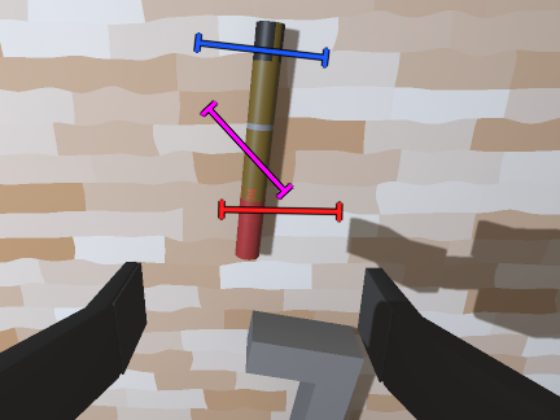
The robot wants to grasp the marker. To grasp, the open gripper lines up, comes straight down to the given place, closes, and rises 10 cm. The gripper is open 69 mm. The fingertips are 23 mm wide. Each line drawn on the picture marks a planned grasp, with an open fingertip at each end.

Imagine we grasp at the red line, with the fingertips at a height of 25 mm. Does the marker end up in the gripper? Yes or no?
No
